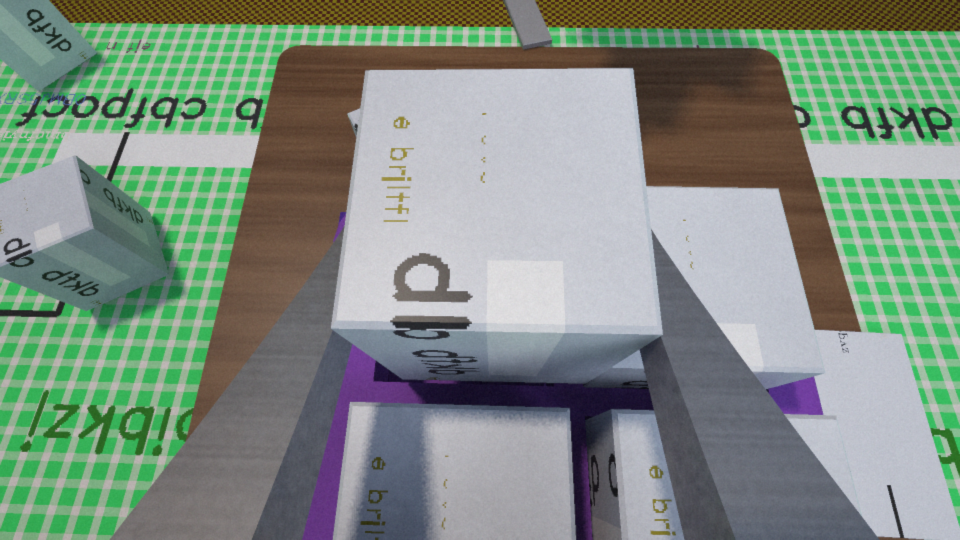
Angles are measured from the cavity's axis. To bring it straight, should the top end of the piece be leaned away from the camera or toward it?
Lean it 2 degrees away from the camera.

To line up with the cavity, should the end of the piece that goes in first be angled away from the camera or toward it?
toward

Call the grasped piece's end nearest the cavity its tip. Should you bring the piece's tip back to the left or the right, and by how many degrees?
The left, 2°

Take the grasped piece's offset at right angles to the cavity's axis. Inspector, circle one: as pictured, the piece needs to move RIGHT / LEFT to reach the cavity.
Left

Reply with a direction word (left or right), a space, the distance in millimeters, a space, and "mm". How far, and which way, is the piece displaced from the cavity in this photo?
right 6.7 mm

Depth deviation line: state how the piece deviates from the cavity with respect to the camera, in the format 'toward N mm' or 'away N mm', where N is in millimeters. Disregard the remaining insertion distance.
toward 0.6 mm
